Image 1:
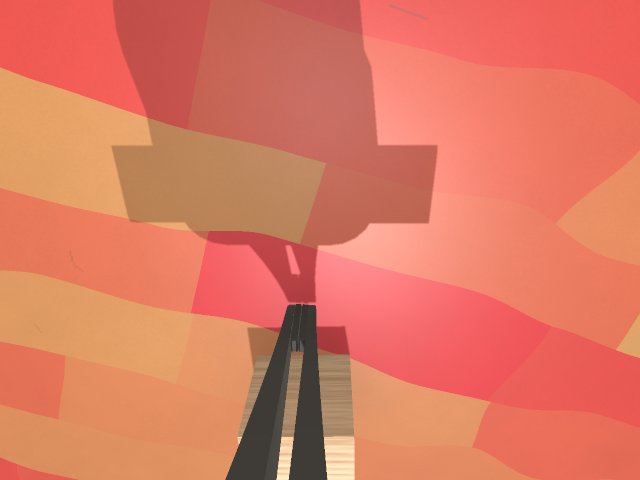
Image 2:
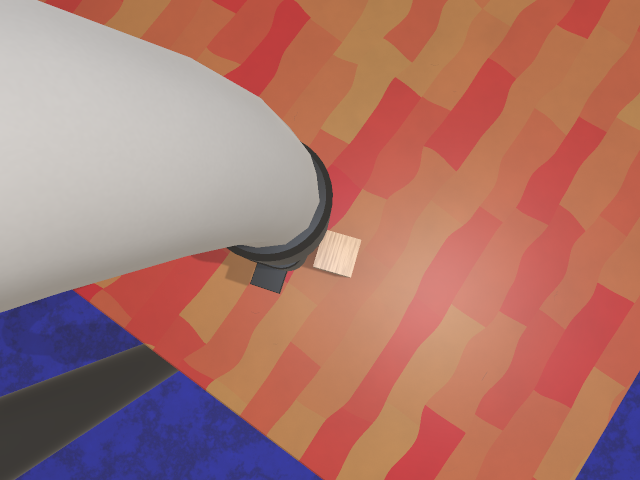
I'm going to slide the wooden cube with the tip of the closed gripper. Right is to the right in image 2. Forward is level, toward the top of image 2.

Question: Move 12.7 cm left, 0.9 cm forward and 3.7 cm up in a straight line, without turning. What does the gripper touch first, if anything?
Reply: Nothing
